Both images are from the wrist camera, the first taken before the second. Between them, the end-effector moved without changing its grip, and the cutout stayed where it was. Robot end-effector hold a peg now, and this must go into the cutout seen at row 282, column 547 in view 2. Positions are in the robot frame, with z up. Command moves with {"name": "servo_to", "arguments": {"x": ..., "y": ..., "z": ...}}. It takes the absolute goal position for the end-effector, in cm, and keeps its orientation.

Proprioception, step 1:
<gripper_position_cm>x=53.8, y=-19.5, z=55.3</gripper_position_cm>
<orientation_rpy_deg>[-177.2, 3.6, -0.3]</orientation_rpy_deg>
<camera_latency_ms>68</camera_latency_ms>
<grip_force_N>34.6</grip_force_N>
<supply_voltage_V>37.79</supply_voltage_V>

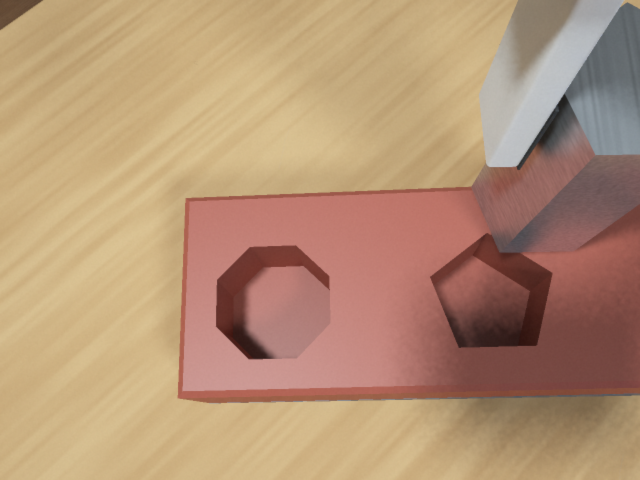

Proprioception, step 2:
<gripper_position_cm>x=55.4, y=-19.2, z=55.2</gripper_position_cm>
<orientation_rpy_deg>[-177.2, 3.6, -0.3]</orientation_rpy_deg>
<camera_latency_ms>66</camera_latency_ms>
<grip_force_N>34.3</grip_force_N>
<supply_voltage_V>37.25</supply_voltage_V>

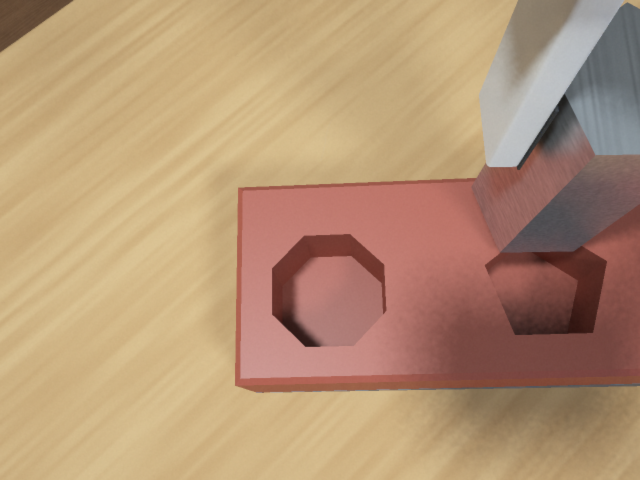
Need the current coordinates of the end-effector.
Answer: x=55.4, y=-19.2, z=55.2

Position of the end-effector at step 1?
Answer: x=53.8, y=-19.5, z=55.3
